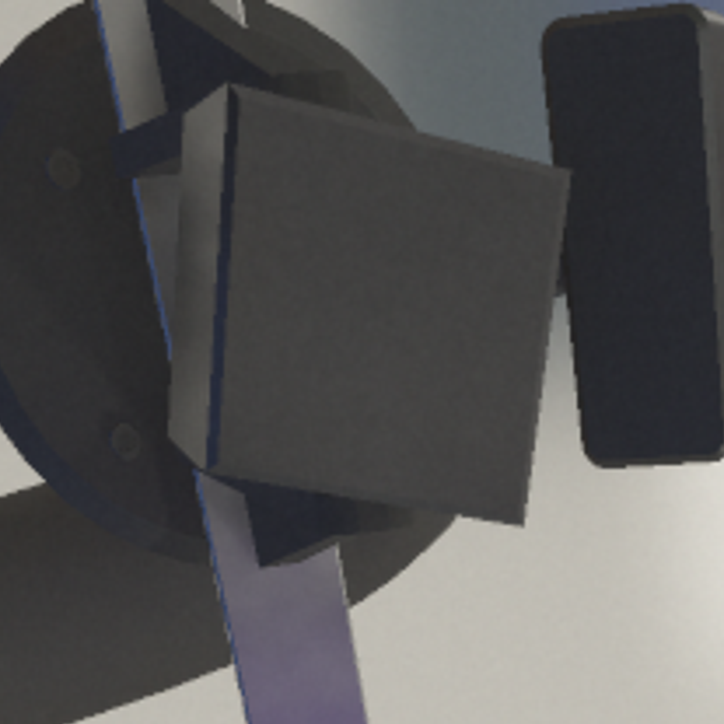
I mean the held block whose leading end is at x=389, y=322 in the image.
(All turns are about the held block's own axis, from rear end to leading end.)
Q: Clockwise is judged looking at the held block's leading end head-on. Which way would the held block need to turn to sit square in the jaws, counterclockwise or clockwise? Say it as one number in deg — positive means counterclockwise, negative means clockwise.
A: +16
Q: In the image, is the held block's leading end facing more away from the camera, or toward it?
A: Toward
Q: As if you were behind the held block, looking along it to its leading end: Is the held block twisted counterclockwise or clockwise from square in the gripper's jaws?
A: Counterclockwise
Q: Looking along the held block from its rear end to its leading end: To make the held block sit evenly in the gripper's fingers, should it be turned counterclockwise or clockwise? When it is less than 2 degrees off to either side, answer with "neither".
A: Clockwise
